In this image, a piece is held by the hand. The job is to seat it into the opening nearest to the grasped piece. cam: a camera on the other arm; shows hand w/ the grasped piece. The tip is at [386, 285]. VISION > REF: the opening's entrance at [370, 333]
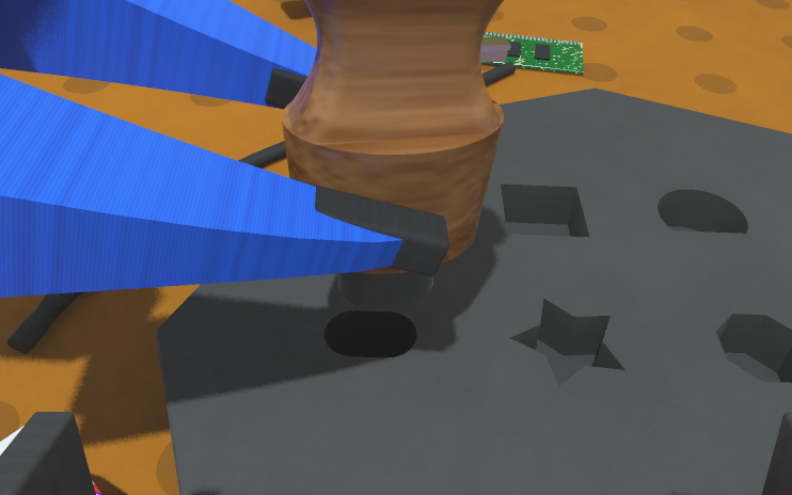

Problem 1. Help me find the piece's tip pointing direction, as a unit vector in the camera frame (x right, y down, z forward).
[-0.08, 0.78, 0.62]

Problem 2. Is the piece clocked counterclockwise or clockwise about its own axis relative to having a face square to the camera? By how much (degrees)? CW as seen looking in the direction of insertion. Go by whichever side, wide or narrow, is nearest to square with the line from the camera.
14° counterclockwise

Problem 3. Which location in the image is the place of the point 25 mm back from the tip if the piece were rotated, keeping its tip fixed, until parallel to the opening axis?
[387, 201]

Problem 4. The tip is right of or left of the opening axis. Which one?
Right

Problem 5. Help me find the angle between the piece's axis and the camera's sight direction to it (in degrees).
47

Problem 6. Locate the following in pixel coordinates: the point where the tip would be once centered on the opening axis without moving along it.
[370, 290]

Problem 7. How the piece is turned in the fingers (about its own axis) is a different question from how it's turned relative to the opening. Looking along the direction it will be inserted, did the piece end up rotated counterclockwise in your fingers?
Yes

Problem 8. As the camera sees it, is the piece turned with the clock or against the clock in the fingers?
against

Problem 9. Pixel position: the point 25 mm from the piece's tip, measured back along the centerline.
[391, 198]

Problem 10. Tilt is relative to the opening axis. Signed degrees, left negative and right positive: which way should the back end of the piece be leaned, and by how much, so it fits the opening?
-2°

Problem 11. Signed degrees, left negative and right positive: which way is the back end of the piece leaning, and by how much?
+2°

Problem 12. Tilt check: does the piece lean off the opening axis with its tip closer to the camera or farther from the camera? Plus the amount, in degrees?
2° closer

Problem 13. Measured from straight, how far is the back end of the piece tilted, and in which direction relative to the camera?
2°, away from the camera

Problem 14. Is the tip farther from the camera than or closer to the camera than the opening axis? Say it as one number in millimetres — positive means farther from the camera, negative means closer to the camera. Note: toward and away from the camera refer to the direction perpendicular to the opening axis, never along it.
1.5

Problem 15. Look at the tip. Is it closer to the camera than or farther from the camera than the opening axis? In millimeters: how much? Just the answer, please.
1.5 mm farther

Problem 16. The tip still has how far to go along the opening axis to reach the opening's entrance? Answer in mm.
15.3 mm

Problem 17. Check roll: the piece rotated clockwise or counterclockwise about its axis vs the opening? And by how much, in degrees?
15° counterclockwise

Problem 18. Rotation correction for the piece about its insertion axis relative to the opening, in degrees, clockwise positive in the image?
+15
